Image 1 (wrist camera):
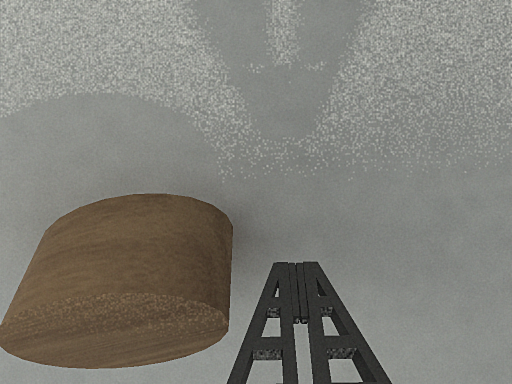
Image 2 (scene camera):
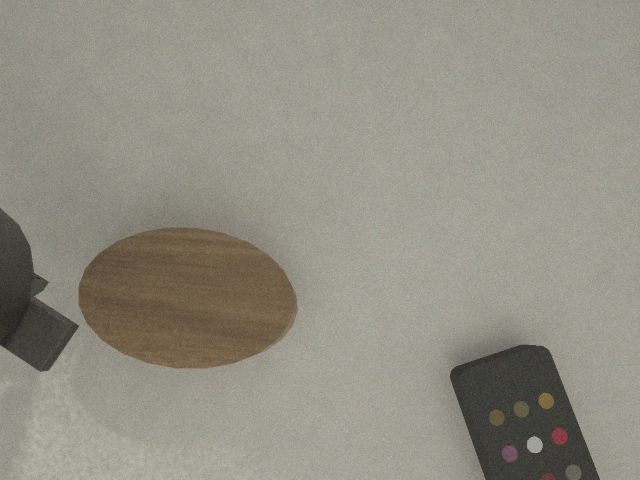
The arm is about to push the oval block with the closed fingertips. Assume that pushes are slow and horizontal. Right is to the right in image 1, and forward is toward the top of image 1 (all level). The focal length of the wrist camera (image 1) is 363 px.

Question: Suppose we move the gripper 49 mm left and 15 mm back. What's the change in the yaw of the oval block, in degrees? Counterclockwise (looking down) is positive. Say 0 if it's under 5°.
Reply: 12

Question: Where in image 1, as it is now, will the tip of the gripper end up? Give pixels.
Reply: (149, 289)

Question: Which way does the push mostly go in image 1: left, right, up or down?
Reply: left

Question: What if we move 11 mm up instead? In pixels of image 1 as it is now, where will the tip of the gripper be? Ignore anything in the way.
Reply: (298, 299)

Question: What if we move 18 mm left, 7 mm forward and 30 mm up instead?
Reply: (235, 359)
